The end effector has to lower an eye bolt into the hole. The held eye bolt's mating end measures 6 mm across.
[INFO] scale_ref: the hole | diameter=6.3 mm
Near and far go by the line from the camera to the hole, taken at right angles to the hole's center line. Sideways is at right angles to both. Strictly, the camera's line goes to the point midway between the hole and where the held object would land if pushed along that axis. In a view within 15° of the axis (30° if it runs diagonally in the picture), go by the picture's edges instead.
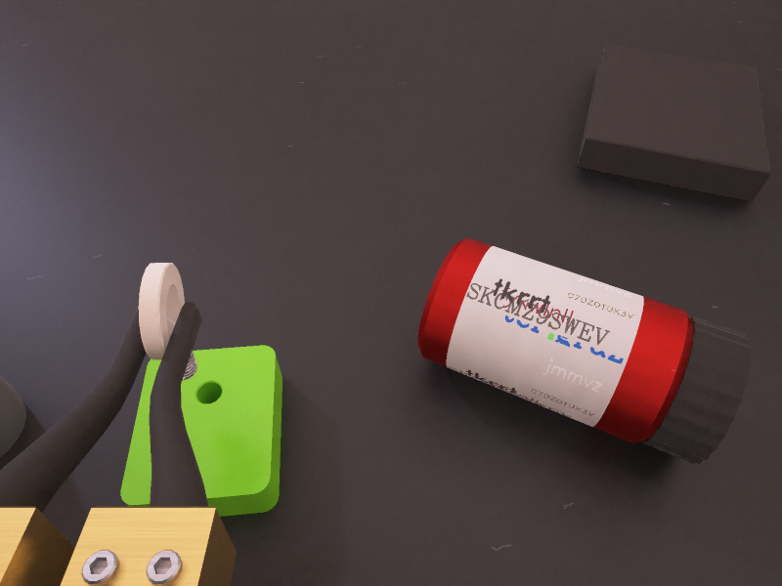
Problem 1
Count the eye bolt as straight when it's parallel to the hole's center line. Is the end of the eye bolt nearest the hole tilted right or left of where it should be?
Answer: left
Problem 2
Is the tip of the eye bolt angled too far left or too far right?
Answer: Too far left
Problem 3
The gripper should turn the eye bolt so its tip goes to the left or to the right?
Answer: So the tip goes to the right.
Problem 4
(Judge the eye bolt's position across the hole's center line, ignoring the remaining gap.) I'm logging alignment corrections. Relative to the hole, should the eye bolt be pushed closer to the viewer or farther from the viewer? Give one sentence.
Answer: It should be pushed farther from the viewer.
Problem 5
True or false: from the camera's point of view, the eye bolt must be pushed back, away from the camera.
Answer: True
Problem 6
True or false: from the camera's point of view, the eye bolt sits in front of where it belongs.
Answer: True
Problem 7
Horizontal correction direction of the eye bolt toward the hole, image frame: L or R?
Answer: R
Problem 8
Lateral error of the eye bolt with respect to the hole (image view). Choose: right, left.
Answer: Left
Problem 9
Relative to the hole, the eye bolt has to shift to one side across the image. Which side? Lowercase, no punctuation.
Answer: right
